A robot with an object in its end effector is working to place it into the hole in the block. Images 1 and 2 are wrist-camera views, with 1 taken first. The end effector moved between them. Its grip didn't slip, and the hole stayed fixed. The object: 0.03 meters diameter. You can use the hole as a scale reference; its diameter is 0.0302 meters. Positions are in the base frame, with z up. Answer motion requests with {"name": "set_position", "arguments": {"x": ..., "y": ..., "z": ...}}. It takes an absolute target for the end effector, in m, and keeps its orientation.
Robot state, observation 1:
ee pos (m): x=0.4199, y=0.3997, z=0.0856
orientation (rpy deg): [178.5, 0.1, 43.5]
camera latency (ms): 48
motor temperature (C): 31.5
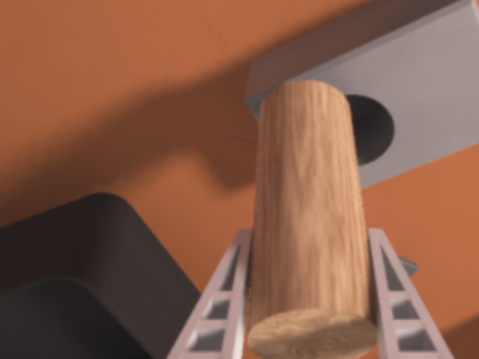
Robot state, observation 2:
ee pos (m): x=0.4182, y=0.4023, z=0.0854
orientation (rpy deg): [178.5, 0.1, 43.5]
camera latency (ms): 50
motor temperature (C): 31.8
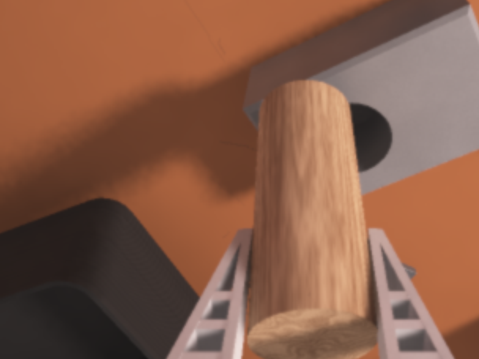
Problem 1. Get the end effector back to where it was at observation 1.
{"name": "set_position", "arguments": {"x": 0.4199, "y": 0.3997, "z": 0.0856}}
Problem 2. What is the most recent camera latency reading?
50 ms
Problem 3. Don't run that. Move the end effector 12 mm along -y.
{"name": "set_position", "arguments": {"x": 0.4182, "y": 0.3903, "z": 0.0854}}
